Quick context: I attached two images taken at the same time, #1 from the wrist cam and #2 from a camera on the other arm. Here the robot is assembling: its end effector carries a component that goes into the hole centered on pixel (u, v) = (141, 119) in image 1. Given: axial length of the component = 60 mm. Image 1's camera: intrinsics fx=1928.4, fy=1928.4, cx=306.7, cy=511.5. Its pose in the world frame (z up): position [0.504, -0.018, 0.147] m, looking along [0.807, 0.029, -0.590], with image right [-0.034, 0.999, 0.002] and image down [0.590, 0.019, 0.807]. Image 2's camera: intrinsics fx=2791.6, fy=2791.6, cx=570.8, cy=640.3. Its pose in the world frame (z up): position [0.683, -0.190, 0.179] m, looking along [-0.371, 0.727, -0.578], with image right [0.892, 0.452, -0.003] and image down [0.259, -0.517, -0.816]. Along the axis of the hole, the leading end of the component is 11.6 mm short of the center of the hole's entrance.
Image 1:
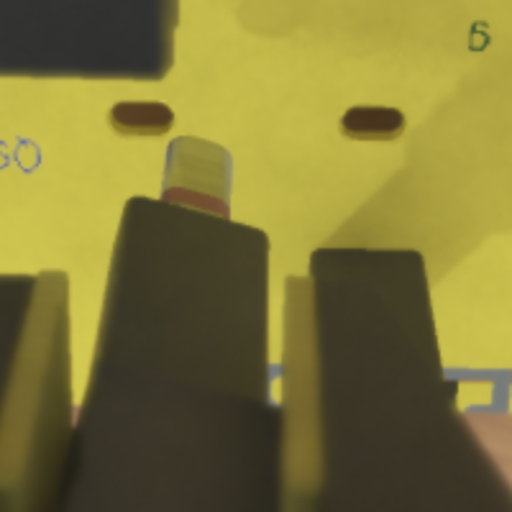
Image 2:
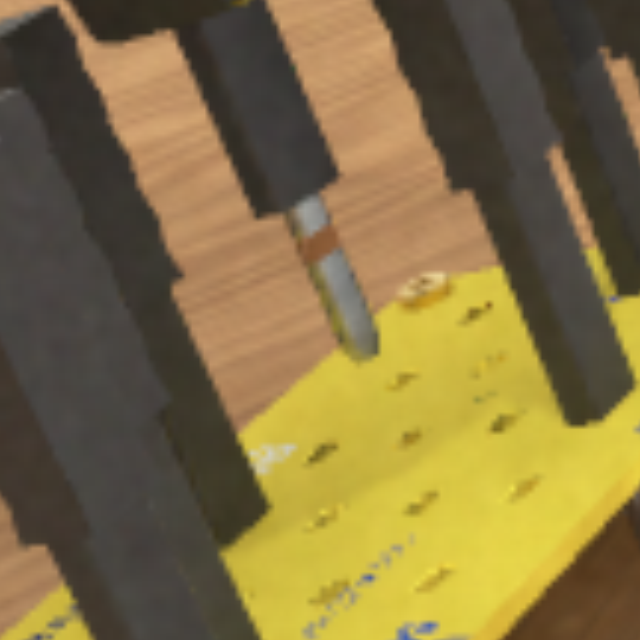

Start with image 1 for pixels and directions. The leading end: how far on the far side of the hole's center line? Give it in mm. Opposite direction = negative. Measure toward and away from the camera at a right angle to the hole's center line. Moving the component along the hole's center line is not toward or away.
-2.9

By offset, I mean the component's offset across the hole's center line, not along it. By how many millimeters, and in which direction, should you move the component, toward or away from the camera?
2.9 mm away from the camera

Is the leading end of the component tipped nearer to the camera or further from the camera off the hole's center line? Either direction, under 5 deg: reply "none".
none

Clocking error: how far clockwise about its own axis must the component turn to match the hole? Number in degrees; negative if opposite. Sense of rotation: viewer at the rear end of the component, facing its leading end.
-15

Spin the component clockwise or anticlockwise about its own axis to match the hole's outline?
anticlockwise
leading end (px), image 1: (200, 147)
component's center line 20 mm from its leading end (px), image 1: (186, 293)
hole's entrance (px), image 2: (421, 503)
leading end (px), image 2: (368, 358)
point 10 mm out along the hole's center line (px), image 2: (374, 393)
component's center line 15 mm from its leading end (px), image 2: (294, 188)
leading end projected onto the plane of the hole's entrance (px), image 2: (422, 483)
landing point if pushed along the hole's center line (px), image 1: (206, 82)
